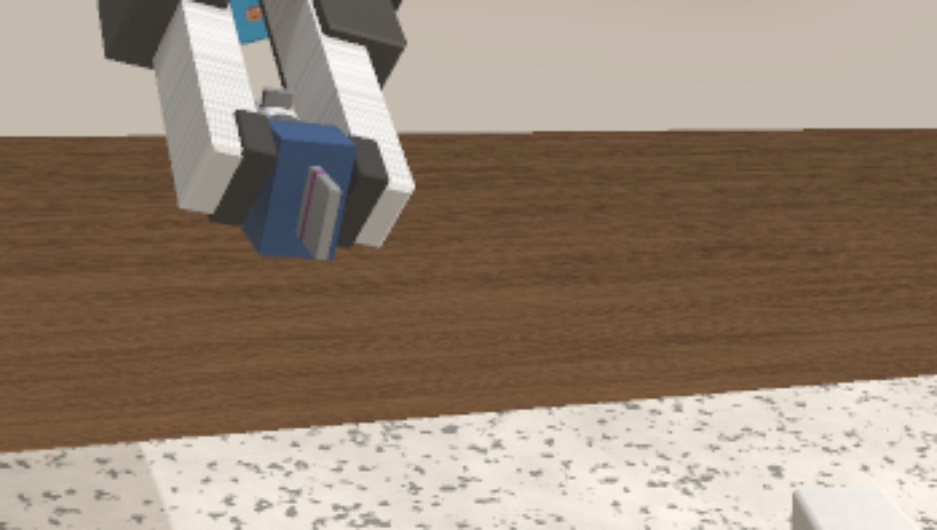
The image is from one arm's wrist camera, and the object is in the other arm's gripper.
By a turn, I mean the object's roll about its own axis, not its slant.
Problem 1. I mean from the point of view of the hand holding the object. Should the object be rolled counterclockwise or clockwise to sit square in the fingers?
Counterclockwise

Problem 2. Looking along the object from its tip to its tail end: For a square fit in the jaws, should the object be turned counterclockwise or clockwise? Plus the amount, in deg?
Clockwise, 7 deg

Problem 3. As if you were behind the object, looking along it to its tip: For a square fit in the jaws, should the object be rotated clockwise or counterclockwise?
Counterclockwise

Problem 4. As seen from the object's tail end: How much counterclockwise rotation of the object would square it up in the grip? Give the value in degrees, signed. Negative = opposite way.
7
